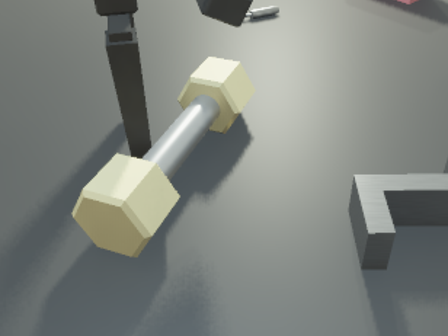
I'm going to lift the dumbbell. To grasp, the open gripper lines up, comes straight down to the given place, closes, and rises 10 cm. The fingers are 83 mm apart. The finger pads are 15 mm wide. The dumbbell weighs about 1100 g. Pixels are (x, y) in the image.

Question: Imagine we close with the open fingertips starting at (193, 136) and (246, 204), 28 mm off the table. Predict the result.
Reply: A finger hits the dumbbell on the way in.
